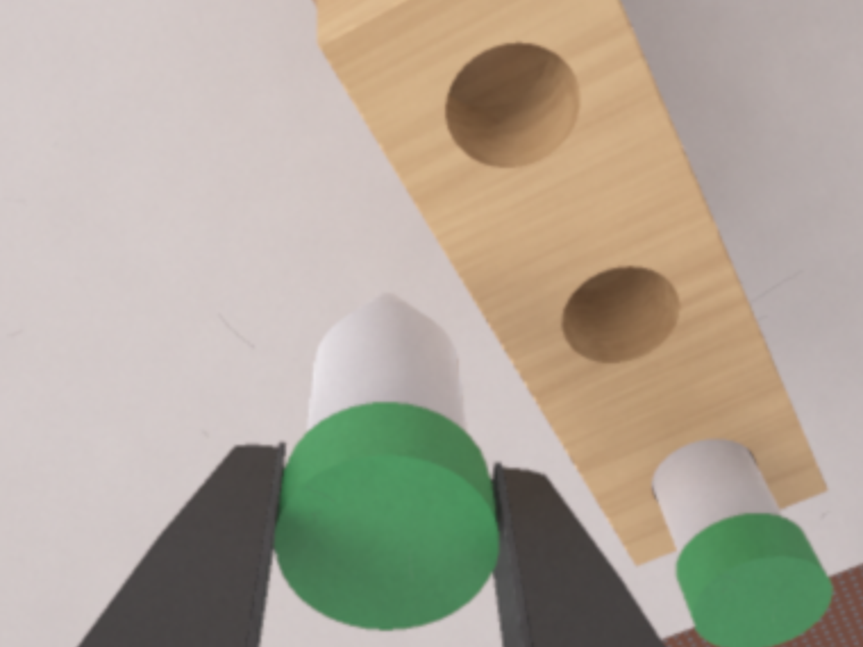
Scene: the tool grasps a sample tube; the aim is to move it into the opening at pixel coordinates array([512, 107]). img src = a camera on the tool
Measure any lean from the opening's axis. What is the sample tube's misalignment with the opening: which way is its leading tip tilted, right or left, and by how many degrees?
Right, 2 degrees
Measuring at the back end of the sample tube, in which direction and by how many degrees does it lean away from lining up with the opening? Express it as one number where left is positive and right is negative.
+2°
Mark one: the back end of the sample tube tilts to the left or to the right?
left
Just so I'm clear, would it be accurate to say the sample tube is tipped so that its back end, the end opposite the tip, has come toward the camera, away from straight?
Yes
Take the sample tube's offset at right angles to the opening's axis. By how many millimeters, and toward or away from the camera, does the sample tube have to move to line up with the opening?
20.2 mm toward the camera.
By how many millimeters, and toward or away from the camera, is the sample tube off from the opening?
20.2 mm away from the camera.
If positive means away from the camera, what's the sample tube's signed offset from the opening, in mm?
+20.2 mm
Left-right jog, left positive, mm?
-23.5 mm
